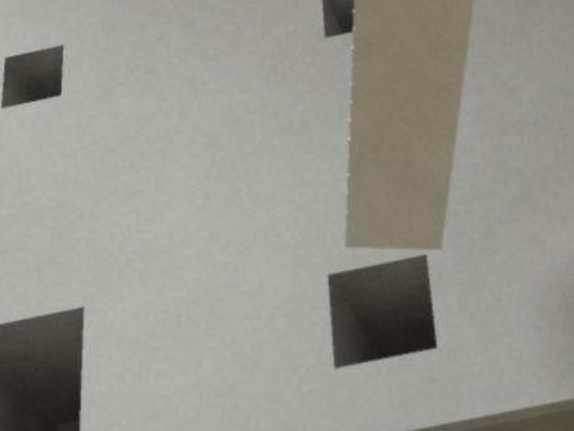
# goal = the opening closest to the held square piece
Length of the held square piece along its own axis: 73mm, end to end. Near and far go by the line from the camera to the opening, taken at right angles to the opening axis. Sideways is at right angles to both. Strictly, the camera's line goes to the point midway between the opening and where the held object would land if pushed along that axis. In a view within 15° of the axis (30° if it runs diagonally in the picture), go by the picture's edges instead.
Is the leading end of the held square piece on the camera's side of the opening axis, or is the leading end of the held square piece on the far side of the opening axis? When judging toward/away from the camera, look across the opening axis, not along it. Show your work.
Tip at (393, 210), opening at (381, 310)
Gap along the axis ≈ 10.0 mm
Pushed straight in, it lands at (415, 252)
Its miss has a component of 33.8 px away from the camera
Scale that way ≈ 7.91 px/mm
Offset = 33.8 / 7.91 = 4.3 mm
Final answer: Far side
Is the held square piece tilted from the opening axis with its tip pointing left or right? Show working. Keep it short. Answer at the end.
Tip at (393, 210)
30 mm back along its center line: (408, 33)
If it were straight, that would be at (313, 53)
The difference has a component of 92.3 px right
At about 11.03 px/mm, that's 92.3 / 11.03 = 8.4 mm
Its top leans asin(8.4 / 30) = 16° that way, so its tip points left
Final answer: Left
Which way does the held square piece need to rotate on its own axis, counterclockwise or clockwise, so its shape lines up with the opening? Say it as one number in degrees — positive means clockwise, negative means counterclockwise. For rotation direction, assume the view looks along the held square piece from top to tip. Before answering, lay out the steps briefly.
Across its tip, its midline runs from (350, 208) to (436, 211)
Matched to the opening, that would run from (350, 212) to (436, 207)
So it's rolled about 5° clockwise
Final answer: -5
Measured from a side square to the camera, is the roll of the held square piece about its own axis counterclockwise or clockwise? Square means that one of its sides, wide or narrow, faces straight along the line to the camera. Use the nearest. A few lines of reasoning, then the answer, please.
Across its tip, its midline runs from (350, 208) to (436, 211)
Square to the camera, that would run from (350, 206) to (436, 213)
So it's rolled about 3° counterclockwise
Final answer: Counterclockwise
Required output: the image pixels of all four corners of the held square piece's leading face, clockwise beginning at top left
(351, 172), (436, 175), (436, 248), (349, 246)
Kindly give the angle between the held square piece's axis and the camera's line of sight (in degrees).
32°
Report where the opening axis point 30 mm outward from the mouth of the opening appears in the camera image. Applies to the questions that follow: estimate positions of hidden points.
(302, 176)
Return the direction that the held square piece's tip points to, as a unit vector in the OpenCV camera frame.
[-0.10, 0.62, 0.78]
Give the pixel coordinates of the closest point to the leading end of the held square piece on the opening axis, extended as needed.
(357, 270)
